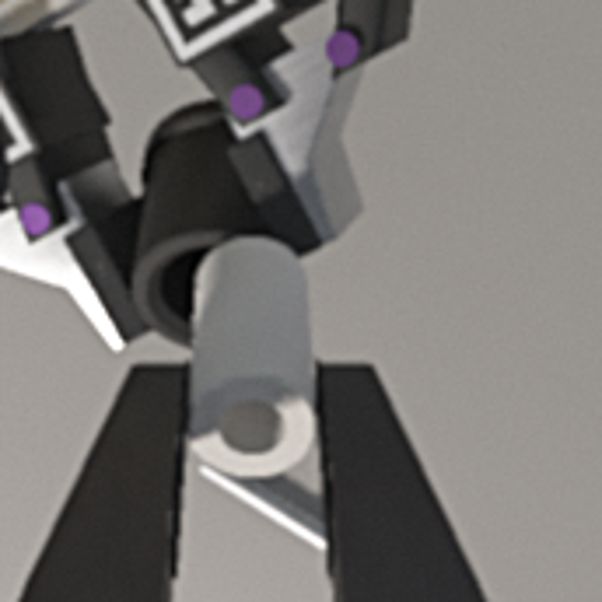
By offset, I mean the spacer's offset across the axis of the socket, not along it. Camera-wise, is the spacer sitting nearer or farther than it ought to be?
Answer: nearer
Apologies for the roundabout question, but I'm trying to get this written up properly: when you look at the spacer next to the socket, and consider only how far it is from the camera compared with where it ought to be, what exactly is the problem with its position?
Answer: It's too close to the camera
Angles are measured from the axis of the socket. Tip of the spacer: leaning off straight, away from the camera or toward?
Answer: Away
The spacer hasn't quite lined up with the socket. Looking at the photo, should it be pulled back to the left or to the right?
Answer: It should be pulled back to the left.
